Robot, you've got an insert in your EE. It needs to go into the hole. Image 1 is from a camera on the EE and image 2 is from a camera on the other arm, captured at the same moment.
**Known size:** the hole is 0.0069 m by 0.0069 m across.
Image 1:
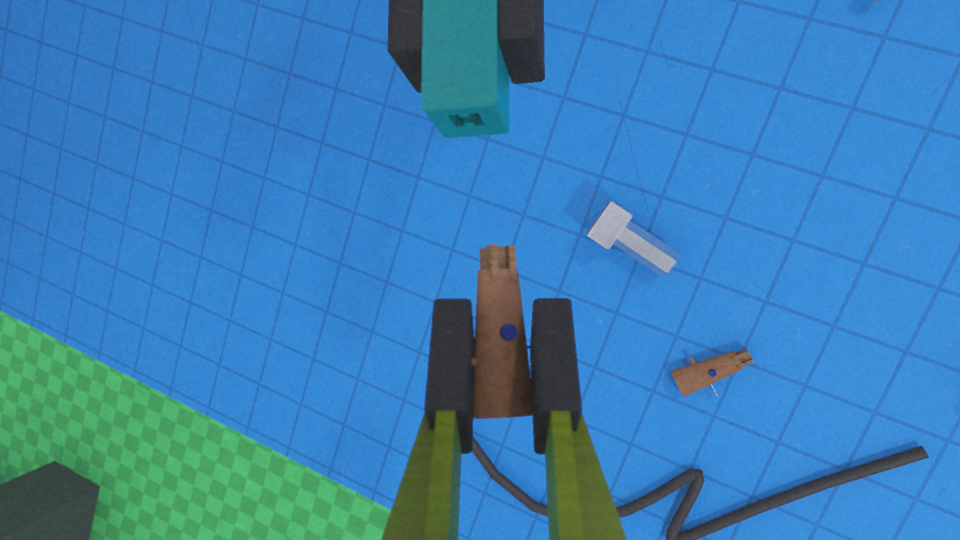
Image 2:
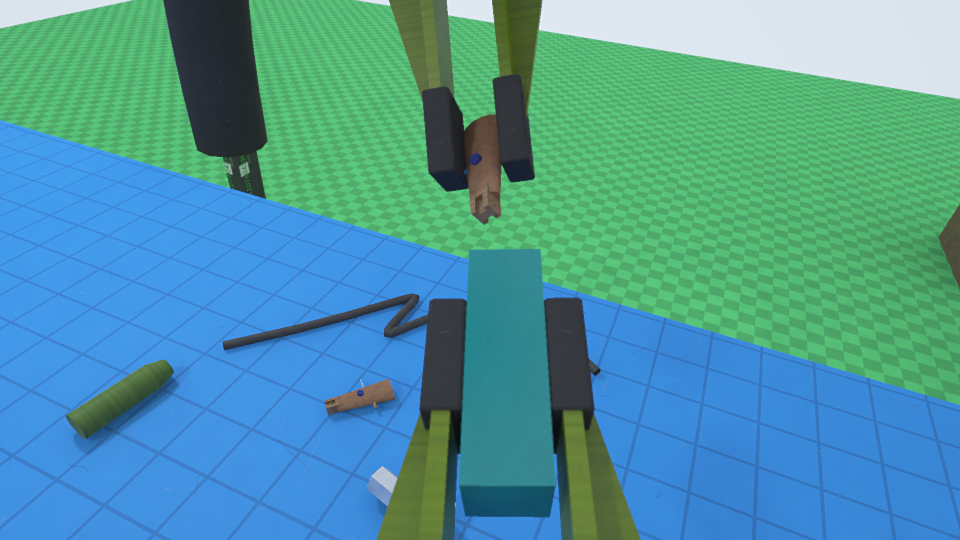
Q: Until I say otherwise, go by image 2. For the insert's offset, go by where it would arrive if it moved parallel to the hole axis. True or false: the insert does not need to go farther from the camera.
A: True
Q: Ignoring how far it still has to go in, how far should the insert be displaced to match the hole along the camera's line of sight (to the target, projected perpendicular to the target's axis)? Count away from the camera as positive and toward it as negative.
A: -10 mm
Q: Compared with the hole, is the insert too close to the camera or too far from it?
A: Too far
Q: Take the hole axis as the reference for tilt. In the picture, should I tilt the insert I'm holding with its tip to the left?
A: Yes
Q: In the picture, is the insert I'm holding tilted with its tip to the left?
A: No
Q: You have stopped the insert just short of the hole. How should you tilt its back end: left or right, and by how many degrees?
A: Right, 2°
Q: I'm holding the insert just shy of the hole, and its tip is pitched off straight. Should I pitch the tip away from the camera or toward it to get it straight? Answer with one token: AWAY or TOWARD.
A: TOWARD
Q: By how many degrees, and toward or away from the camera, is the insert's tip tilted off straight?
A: 2 degrees, away from the camera.
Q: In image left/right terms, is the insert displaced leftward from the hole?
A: Yes
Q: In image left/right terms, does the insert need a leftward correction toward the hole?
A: No
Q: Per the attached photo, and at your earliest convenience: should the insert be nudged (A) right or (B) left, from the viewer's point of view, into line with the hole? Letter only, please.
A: A
